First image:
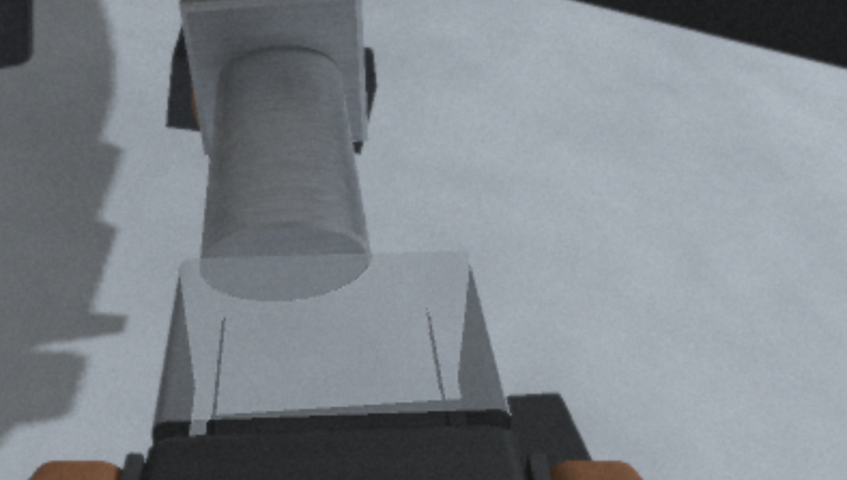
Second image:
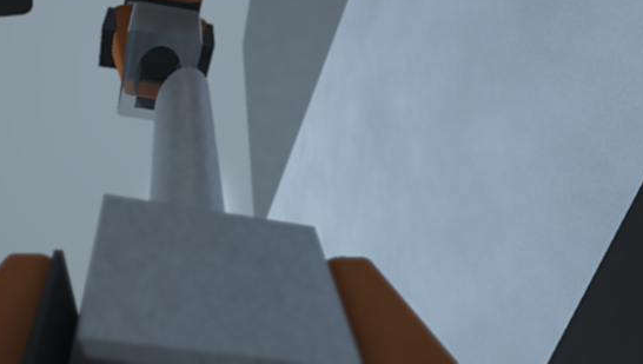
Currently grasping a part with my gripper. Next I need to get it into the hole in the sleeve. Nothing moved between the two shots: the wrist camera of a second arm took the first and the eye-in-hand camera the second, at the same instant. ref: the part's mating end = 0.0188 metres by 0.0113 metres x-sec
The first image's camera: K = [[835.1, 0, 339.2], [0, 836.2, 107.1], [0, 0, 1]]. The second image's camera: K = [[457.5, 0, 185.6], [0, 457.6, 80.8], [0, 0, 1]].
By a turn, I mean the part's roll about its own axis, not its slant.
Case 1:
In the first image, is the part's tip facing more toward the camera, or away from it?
Toward
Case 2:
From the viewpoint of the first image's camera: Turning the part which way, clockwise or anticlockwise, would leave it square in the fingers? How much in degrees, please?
Clockwise, 13.6°
